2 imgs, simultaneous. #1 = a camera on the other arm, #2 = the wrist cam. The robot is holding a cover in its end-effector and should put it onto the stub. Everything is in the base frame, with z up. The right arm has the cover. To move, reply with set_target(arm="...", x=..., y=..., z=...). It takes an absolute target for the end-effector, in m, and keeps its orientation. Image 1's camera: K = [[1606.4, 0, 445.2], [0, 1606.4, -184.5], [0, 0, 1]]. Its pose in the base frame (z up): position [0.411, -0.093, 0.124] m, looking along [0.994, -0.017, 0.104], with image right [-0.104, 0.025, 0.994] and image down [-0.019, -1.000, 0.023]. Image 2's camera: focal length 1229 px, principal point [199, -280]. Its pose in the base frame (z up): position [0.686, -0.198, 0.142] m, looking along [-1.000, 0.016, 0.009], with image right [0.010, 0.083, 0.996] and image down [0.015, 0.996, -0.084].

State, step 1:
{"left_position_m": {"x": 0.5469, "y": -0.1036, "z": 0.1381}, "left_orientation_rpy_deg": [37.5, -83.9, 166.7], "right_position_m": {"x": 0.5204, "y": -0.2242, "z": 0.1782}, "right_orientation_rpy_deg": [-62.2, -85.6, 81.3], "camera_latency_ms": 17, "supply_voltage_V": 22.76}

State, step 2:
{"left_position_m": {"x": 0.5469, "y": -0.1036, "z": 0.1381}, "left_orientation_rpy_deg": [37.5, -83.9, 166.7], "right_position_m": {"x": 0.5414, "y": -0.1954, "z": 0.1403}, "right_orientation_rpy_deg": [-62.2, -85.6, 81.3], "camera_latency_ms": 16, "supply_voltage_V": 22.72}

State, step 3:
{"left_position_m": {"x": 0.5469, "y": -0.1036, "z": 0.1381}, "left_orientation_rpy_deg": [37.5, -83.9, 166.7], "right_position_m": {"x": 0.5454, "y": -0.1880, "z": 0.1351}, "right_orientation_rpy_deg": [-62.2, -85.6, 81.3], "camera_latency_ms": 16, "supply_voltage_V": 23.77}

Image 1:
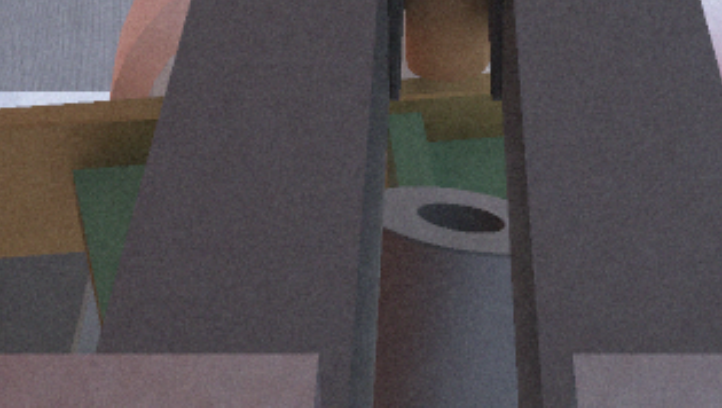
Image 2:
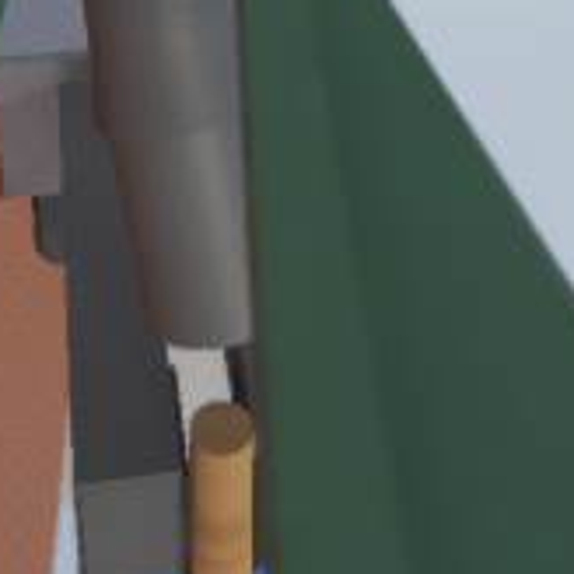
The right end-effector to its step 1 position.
set_target(arm="right", x=0.5204, y=-0.2242, z=0.1782)
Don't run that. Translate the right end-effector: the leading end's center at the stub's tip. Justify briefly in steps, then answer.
Now at {"x": 0.5454, "y": -0.1880, "z": 0.1351}
Move by {"x": 0.0007, "y": 0.0135, "z": -0.0015}
x: 0.5454 + 0.0007 = 0.5461
y: -0.1880 + 0.0135 = -0.1745
z: 0.1351 - 0.0015 = 0.1336
So: set_target(arm="right", x=0.5461, y=-0.1745, z=0.1336)
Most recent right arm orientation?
[-62.2, -85.6, 81.3]
